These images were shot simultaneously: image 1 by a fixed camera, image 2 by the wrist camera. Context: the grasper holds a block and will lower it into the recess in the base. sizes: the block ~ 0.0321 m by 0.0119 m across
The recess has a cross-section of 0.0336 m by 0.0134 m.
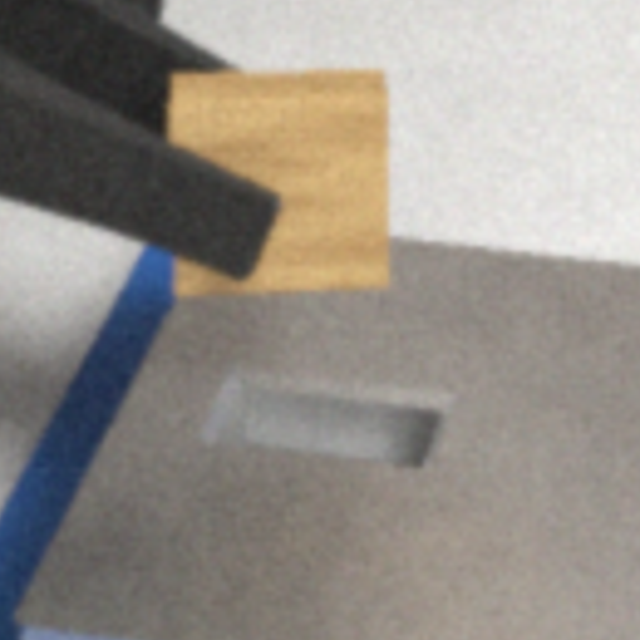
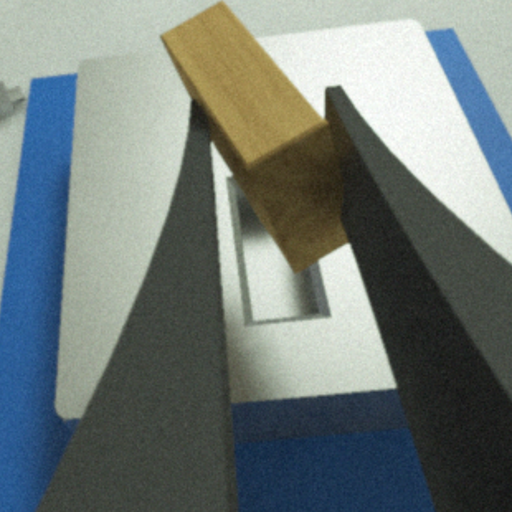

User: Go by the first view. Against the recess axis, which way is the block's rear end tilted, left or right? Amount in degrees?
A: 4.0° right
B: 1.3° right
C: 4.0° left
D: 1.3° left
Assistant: A

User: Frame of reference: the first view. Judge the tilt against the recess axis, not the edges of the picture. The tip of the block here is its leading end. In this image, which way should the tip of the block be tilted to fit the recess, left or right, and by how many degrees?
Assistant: Right, 4.0 degrees

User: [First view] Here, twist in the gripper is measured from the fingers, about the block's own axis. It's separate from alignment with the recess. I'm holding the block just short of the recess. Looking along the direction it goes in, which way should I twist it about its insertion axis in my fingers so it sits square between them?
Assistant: Clockwise

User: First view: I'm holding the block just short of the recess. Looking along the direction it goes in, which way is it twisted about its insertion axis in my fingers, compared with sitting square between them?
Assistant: Counterclockwise

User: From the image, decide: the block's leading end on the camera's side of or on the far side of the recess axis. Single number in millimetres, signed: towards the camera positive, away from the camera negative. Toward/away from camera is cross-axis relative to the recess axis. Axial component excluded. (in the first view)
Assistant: -1.9

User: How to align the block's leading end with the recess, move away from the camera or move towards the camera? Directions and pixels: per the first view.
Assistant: Towards

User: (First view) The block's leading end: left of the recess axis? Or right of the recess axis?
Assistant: Left

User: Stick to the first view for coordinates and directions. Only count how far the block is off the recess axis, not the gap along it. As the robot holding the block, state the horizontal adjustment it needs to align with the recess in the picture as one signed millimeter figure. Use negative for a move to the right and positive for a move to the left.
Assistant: -5.4 mm

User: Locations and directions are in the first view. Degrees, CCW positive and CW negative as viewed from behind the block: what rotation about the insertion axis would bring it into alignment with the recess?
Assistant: -19.3°

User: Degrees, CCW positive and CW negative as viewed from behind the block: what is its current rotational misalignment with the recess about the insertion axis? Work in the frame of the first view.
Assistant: 19.3°

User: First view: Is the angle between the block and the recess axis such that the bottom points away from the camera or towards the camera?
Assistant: Towards

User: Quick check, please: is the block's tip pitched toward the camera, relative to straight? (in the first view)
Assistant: Yes
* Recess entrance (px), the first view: (329, 416)
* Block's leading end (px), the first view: (281, 276)
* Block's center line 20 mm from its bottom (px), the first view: (279, 155)
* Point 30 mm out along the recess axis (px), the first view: (316, 267)
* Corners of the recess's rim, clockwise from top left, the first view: (239, 376), (442, 401), (422, 458), (214, 432)
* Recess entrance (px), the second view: (273, 240)
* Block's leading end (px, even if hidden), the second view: (279, 189)
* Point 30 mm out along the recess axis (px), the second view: (274, 155)
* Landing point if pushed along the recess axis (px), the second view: (277, 263)
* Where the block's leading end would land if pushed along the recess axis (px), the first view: (294, 412)
